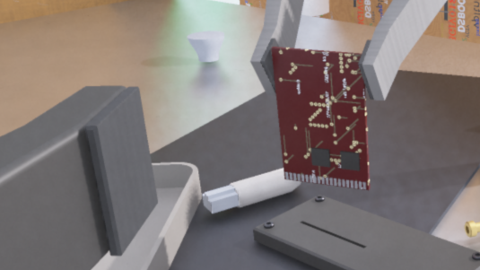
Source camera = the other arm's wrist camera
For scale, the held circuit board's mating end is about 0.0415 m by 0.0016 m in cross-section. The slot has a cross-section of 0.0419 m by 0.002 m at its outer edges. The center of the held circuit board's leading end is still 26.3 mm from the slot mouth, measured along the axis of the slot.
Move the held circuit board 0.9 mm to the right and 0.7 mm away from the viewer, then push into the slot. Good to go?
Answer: Not yet. Tilt the held circuit board's back end 3° away from the viewer, pivoting on its leading end. Roll it 21° clockwise, as seen from its back end. Then make that move, and guide it straight in.
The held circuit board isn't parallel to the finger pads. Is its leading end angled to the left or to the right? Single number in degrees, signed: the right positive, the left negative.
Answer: -3
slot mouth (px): [332, 234]
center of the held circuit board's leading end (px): [326, 184]
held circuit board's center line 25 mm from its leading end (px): [323, 134]
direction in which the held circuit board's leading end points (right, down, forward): [0.02, 0.91, 0.41]
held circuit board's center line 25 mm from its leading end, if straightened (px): [323, 133]
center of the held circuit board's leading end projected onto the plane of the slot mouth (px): [330, 234]
